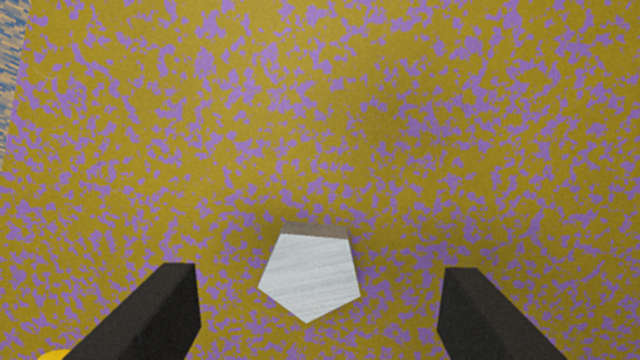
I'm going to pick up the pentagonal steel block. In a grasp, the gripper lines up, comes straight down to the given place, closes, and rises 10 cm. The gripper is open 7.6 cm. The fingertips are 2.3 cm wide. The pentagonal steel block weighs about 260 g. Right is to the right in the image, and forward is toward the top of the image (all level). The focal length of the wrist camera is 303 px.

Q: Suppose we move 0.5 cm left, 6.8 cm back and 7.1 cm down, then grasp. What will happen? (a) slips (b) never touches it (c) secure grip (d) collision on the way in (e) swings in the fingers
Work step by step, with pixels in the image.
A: Open fingertips: (249, 318) and (375, 320)
Their height above the table: 0.4 cm
Way in: clear.
The fingers overlap it by 1.2 cm from their tips.
They meet a corner or a slope.
That's too steep for friction to hold.
Answer: a

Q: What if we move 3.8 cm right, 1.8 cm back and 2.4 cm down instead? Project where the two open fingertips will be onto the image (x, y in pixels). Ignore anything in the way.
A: (318, 297) and (505, 300)

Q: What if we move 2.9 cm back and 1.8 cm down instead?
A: (223, 329) and (415, 333)
